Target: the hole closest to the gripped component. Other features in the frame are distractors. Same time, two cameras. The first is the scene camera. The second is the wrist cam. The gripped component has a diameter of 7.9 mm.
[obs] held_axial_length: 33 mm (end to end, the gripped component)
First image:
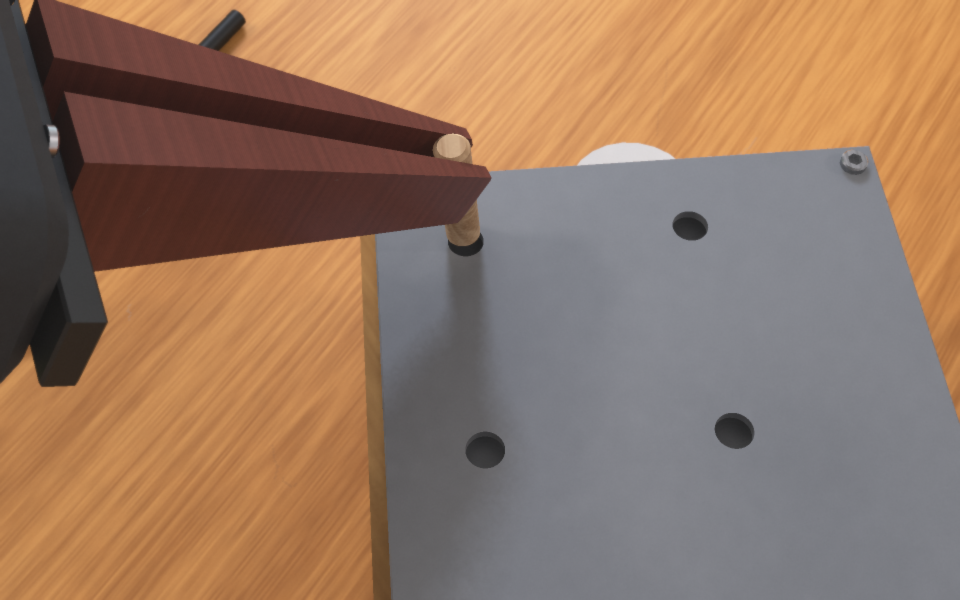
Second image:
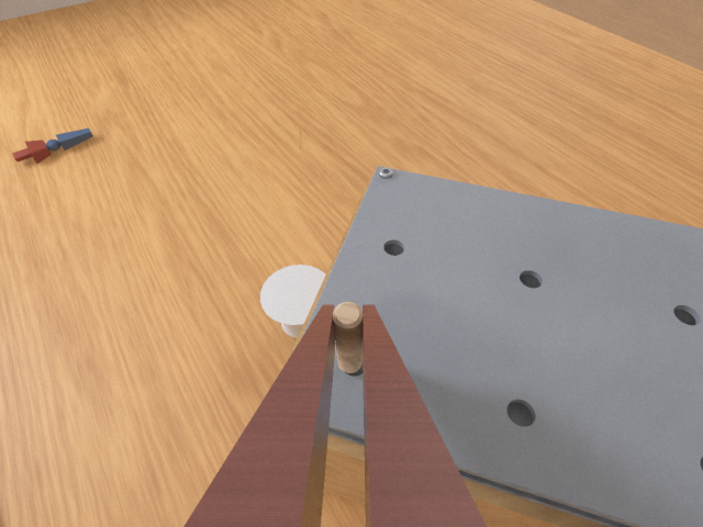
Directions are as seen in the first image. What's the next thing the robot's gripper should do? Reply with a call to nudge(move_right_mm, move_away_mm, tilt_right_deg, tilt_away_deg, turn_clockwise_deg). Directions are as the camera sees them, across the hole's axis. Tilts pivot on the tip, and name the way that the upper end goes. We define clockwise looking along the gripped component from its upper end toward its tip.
nudge(0.5, -1.3, 4, 1, 0)
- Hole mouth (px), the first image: (465, 241)
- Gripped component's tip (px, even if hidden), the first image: (463, 233)
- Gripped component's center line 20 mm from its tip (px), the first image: (456, 183)
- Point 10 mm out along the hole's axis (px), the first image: (465, 216)
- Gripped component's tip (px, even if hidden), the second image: (350, 362)
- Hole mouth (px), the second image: (354, 364)
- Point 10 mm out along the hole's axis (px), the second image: (354, 349)
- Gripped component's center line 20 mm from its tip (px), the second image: (348, 335)
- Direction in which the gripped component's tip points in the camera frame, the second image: [0.02, 0.58, 0.82]
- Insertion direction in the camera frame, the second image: [0.01, 0.63, 0.78]
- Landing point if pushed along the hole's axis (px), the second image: (350, 364)
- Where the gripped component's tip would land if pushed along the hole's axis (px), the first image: (463, 236)
